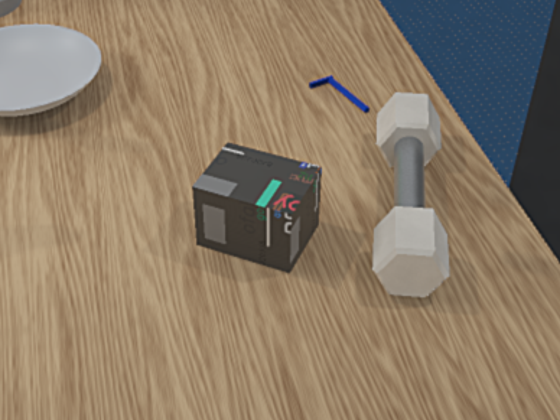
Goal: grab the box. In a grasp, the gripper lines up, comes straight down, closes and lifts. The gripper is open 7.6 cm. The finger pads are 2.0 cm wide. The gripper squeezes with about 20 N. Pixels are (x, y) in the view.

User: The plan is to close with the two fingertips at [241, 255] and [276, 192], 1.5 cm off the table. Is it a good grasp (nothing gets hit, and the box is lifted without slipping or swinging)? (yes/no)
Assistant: yes
